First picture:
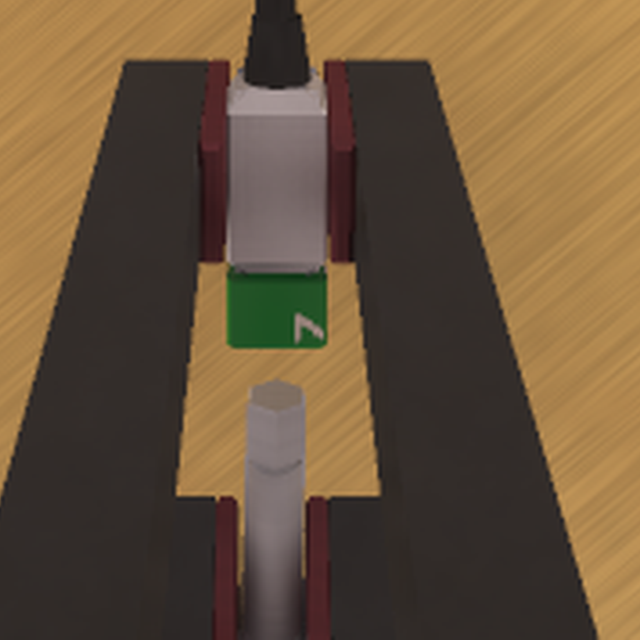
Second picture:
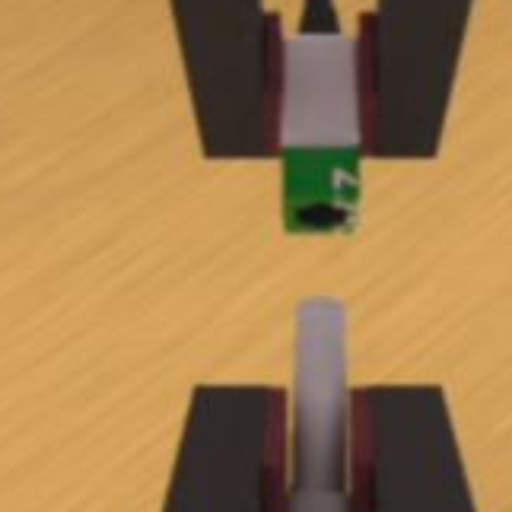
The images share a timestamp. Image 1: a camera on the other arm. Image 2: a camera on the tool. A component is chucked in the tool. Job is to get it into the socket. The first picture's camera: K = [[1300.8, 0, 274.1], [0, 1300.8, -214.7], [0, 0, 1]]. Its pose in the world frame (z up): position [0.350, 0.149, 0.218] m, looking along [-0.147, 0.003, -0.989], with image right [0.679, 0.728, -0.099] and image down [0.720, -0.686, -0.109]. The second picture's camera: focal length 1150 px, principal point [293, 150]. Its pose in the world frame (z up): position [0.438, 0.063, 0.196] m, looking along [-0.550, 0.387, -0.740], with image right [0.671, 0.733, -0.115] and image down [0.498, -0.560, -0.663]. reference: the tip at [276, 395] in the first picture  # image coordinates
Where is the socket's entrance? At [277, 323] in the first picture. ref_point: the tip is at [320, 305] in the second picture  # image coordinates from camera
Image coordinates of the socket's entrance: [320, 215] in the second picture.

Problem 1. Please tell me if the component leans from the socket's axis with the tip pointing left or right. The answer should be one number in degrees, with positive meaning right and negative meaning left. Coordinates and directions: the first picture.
+1
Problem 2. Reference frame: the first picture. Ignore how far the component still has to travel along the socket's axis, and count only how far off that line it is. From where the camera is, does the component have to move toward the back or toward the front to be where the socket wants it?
front
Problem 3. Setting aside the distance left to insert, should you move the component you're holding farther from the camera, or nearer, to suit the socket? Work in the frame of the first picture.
Nearer
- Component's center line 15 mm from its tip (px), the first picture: [273, 536]
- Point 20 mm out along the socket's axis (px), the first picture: [276, 521]
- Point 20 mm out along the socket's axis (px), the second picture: [321, 378]
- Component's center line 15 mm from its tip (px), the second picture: [319, 431]
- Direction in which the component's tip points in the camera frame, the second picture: [0.02, -0.87, 0.50]
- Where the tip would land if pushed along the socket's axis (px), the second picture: [320, 231]
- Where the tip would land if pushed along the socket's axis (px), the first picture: [276, 302]
